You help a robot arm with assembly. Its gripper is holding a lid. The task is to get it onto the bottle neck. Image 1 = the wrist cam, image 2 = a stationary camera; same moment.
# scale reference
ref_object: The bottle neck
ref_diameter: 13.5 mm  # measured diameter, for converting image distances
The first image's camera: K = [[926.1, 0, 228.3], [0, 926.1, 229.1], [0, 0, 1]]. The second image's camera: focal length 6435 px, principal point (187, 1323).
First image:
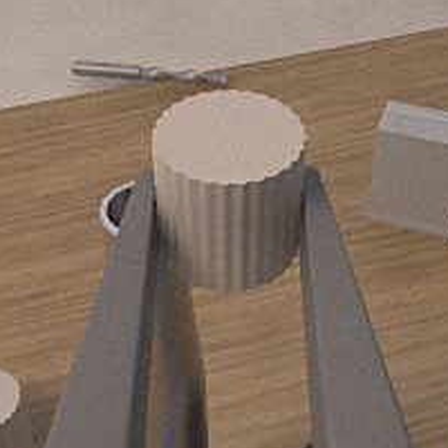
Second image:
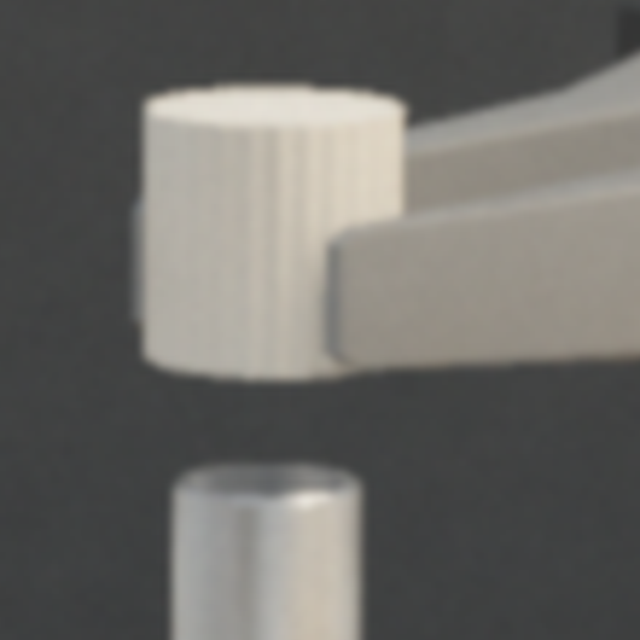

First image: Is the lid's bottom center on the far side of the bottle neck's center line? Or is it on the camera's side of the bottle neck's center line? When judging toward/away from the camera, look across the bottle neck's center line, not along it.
Camera's side
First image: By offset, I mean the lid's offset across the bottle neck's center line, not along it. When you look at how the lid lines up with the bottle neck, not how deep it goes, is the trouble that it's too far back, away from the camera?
No
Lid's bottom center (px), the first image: (229, 241)
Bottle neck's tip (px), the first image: (142, 208)
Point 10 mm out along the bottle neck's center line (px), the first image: (138, 157)
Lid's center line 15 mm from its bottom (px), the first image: (229, 155)
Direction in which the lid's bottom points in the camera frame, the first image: [0.00, 0.72, 0.69]
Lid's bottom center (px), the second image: (272, 354)
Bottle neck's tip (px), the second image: (268, 481)
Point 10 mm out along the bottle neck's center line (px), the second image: (269, 343)
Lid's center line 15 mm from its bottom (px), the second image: (273, 153)
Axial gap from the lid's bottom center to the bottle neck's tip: 6.0 mm
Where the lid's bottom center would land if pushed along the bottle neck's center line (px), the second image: (271, 433)
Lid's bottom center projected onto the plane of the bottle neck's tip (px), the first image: (229, 271)
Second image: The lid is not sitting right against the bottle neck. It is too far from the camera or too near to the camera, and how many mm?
Too far from the camera, by 18.5 mm.
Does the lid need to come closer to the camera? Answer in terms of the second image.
Yes.
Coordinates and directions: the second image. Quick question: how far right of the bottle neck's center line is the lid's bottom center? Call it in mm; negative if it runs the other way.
0.2
